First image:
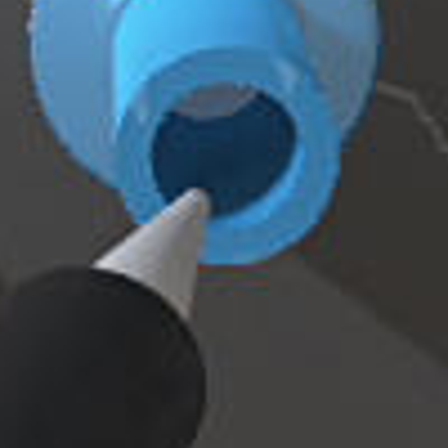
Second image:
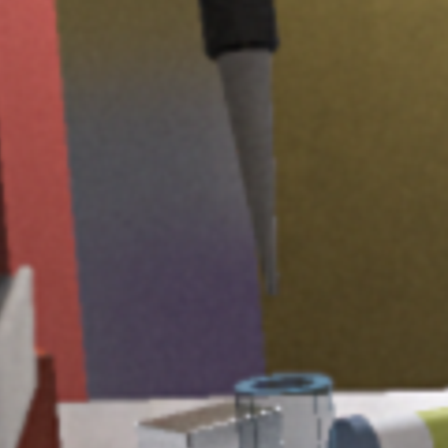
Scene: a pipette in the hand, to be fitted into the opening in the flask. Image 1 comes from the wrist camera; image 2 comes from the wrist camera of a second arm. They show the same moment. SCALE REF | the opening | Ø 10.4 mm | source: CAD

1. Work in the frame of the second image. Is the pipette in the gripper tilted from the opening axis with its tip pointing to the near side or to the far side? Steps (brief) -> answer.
If it were straight, the pipette would be seen about 83° from end-on
It's seen about 92° from end-on
Its back end leans 92 - 83 = 9° to the far side, so its tip points to the near side
So: Near side
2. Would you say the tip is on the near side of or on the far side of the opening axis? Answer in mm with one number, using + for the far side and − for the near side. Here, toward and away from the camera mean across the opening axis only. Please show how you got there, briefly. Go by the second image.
The second image: tip at (272, 295), opening at (283, 383)
The first image: tip at (195, 203), opening at (226, 157)
Let g be the gap along the axis, d the offset away from the second image's camera, and s the offset to the right in the second image
s ≈ -0.6 mm
In the second image it looks 14.2 mm out along the axis: 0.98 g + 0.18 d = 14.2
In the first image it looks -2.4 mm across the axis (right is positive): -0.89 d + 0.45 s = -2.4
Solving: g = 14.1 mm, d = 2.4 mm
So: 2.4
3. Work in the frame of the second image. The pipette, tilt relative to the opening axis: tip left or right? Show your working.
Tip at (272, 295)
30 mm back along its center line: (249, 111)
If it were straight, that would be at (258, 108)
The difference has a component of 9.1 px left
At about 6.23 px/mm, that's 9.1 / 6.23 = 1.5 mm
Its back end leans asin(1.5 / 30) = 3° that way, so its tip points right
So: Right
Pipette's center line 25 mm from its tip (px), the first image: (133, 305)
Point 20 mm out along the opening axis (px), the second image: (273, 259)
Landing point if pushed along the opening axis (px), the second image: (278, 381)
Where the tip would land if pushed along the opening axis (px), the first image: (189, 157)
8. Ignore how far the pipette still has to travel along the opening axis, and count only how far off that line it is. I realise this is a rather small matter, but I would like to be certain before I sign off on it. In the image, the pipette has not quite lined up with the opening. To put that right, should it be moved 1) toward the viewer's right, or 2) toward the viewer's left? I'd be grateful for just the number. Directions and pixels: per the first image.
1
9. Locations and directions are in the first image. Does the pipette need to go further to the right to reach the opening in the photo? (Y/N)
Y
